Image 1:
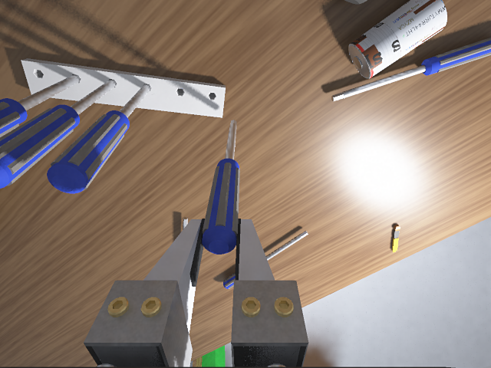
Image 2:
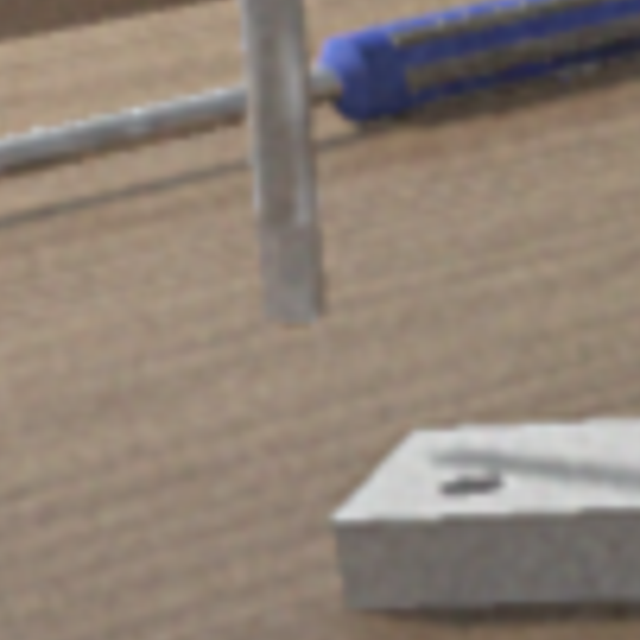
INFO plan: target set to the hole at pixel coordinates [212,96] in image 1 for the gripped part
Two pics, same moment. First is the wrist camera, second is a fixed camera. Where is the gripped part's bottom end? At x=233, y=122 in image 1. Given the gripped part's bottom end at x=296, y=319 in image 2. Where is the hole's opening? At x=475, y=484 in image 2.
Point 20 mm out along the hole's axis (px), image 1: x=211, y=103
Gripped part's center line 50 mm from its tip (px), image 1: x=231, y=144
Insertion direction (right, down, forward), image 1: [-0.09, -0.57, 0.82]
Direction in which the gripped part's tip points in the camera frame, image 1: [0.00, -0.53, 0.85]
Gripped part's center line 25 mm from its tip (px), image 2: x=276, y=59
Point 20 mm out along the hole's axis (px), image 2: x=445, y=270
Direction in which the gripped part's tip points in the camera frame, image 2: [0.01, 0.91, 0.42]
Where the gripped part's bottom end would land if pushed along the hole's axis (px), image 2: x=315, y=439
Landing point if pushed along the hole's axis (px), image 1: x=233, y=118

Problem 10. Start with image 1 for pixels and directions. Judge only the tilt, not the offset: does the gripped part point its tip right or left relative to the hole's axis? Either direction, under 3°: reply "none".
Right

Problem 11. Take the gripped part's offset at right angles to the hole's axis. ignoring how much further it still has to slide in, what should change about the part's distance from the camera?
make it closer

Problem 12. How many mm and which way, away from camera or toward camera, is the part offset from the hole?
20.9 mm away from the camera.

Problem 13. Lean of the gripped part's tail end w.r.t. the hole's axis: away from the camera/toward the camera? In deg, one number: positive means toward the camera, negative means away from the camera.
3

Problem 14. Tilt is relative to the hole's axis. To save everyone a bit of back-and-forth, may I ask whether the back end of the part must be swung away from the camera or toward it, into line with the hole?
Away

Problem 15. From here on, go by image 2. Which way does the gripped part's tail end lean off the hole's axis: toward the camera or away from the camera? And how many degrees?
Toward, 4°
